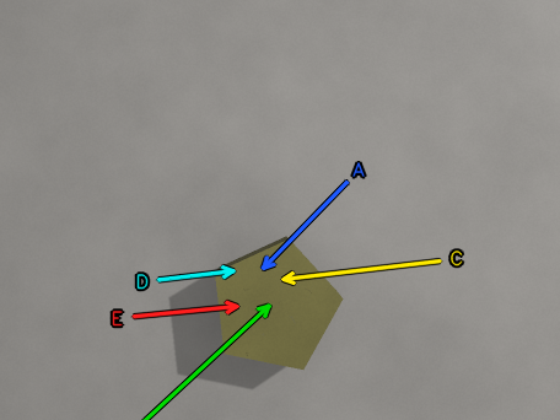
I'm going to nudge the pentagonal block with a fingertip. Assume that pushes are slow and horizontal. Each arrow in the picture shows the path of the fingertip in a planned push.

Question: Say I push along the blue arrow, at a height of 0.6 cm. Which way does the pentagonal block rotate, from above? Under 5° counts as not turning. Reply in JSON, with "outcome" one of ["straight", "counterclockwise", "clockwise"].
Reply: {"outcome": "counterclockwise"}
